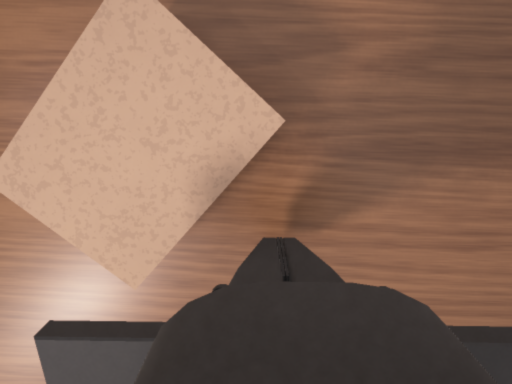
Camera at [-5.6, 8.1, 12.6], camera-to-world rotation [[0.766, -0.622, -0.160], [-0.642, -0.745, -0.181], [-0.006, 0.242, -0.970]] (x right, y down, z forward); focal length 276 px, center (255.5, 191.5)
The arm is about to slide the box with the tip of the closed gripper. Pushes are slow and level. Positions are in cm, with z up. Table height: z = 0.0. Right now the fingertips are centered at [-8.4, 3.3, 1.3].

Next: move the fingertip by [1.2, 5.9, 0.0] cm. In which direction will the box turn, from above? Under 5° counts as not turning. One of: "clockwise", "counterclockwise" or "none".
counterclockwise

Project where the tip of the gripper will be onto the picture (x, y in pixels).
[209, 128]

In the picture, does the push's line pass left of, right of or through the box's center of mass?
Right of it
